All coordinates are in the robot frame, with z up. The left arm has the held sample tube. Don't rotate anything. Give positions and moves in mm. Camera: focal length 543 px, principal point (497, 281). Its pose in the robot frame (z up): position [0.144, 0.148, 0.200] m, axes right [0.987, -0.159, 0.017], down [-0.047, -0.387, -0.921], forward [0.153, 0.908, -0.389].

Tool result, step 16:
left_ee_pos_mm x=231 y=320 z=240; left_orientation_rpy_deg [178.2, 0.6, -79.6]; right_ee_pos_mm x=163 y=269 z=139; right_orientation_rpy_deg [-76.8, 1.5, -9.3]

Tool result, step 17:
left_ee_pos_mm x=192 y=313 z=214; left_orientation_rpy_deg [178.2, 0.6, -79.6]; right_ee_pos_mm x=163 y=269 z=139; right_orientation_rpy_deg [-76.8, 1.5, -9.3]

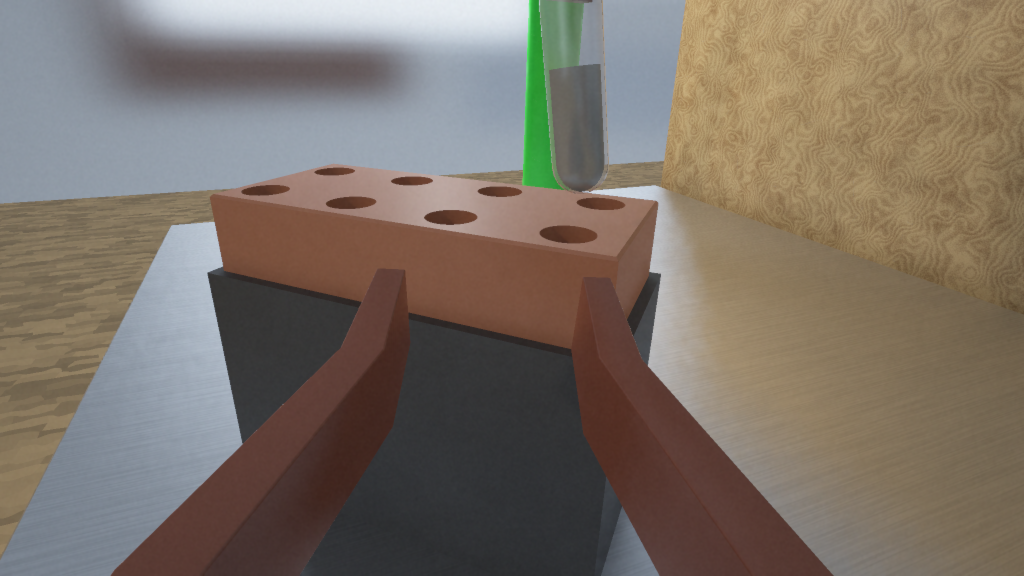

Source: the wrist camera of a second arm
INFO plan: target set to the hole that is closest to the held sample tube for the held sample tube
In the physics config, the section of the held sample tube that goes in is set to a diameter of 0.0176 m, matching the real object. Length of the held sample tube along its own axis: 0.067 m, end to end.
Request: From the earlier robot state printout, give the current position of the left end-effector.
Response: x=192 y=313 z=214
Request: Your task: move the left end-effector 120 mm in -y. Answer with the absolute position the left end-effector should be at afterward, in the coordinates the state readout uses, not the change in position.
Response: x=192 y=193 z=214
